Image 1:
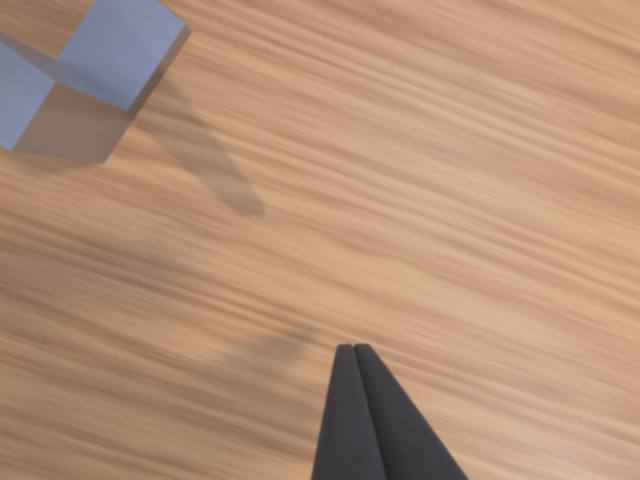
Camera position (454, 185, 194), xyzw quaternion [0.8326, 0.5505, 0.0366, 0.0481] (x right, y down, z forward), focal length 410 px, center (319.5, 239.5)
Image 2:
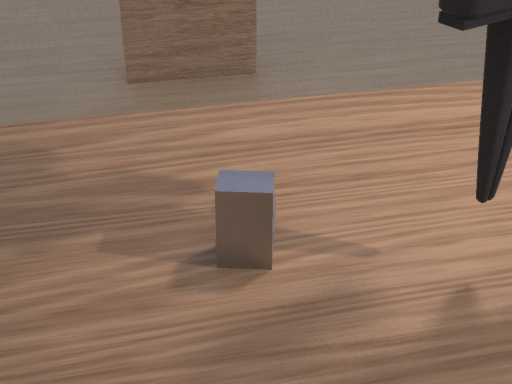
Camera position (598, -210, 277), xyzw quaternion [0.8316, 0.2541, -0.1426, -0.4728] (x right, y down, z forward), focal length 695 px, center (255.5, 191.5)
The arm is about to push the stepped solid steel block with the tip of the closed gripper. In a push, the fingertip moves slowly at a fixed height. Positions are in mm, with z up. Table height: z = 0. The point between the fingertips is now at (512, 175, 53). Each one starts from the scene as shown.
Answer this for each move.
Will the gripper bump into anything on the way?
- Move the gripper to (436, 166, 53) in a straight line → No
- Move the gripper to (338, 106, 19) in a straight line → Yes
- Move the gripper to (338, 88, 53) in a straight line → Yes
